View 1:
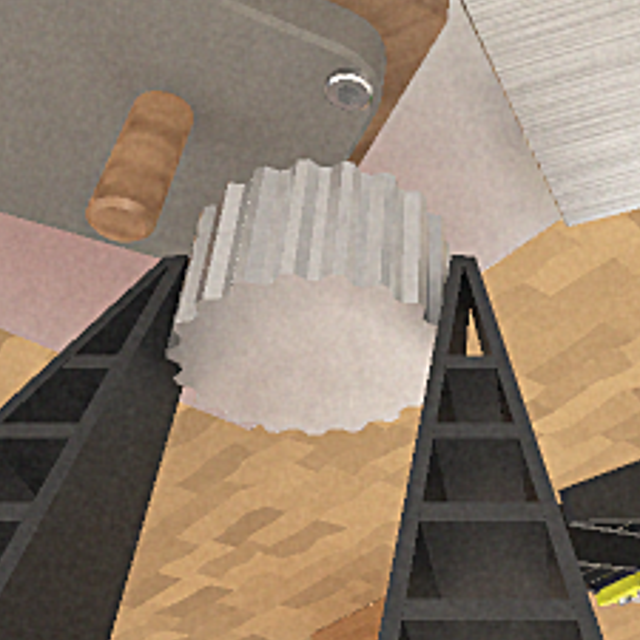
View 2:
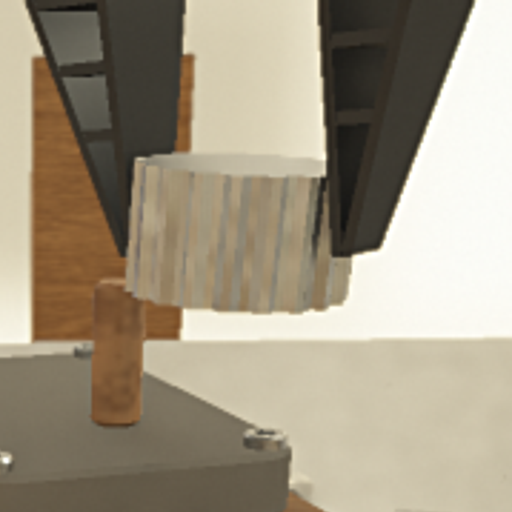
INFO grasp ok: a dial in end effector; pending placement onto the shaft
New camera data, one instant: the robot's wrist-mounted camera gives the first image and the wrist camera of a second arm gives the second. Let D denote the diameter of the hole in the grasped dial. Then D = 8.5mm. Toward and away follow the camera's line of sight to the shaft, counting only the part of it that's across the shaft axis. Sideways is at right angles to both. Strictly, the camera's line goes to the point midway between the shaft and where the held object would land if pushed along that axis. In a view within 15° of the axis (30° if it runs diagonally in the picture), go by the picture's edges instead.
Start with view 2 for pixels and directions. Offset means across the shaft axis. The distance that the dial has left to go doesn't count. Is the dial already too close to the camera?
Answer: Yes
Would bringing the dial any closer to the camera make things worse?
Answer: Yes
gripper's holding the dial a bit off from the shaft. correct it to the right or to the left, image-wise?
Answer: to the left
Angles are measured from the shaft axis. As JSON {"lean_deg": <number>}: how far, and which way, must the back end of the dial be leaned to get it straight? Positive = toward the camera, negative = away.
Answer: {"lean_deg": -2}
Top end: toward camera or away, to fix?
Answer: away
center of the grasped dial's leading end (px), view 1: x=326, y=248
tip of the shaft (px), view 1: x=118, y=224
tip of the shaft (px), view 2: x=119, y=281
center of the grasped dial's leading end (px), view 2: x=235, y=293
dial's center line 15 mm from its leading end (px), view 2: x=246, y=185
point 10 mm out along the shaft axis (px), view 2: x=121, y=215
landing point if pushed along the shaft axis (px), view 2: x=234, y=299
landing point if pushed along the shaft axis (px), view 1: x=326, y=243
